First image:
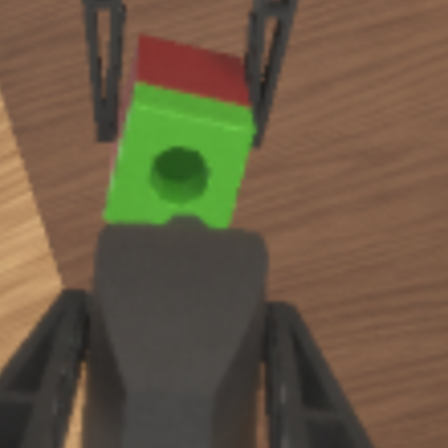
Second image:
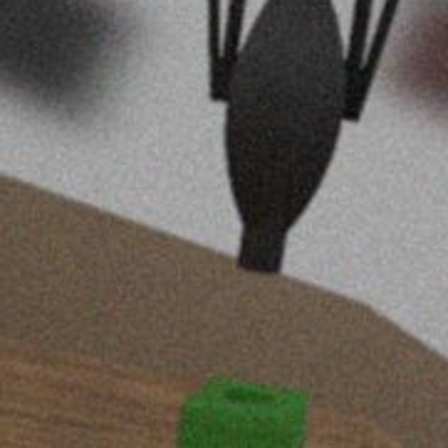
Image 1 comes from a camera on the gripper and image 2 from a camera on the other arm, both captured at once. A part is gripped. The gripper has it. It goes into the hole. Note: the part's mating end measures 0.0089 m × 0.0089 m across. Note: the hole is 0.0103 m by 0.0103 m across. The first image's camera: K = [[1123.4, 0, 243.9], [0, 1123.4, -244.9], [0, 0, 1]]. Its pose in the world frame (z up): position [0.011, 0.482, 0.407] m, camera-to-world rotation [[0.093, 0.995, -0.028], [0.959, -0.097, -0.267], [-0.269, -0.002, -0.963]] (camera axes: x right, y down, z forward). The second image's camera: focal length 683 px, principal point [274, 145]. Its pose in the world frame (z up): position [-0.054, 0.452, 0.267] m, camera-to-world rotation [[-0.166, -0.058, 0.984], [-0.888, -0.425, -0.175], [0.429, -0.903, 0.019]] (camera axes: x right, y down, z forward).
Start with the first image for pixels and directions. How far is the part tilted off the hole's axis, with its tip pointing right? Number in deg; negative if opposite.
2
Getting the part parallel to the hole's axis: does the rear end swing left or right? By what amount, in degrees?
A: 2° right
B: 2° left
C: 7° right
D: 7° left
A
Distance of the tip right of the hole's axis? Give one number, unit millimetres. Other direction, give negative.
0.6
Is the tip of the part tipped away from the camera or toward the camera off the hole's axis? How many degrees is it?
Away, 10°
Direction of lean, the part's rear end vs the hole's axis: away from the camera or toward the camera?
Toward
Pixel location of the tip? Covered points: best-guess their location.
[184, 243]
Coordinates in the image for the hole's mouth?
[179, 176]
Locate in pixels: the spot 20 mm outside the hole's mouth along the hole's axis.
[180, 237]
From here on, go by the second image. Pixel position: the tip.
[258, 267]
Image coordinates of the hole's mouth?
[248, 395]
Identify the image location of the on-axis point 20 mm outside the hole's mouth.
[258, 293]
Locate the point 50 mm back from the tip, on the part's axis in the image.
[298, 17]
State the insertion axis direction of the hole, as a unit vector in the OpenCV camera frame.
[-0.10, 0.99, -0.09]
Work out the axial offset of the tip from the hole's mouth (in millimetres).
25.4 mm
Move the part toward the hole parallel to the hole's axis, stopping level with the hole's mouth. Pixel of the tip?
[245, 397]
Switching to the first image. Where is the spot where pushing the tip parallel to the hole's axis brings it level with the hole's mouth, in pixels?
[182, 165]
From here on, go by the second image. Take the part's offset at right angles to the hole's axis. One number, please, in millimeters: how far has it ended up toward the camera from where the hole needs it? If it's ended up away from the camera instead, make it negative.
+2.0 mm
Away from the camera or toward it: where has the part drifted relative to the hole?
Toward it
